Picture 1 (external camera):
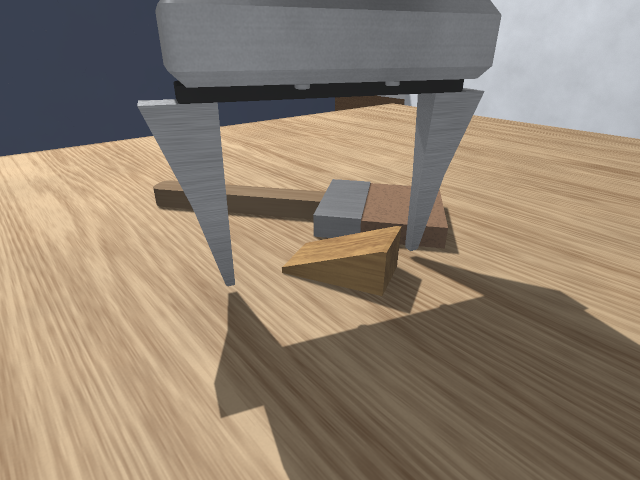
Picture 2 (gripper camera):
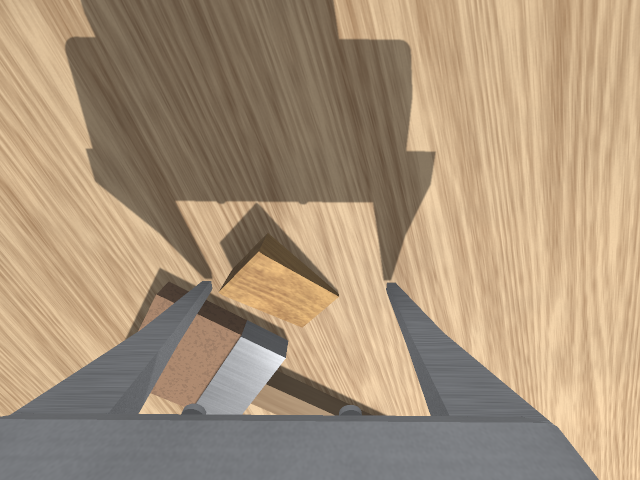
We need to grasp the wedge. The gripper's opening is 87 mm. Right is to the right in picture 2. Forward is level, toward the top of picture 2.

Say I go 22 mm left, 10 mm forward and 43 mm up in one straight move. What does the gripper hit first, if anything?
Nothing
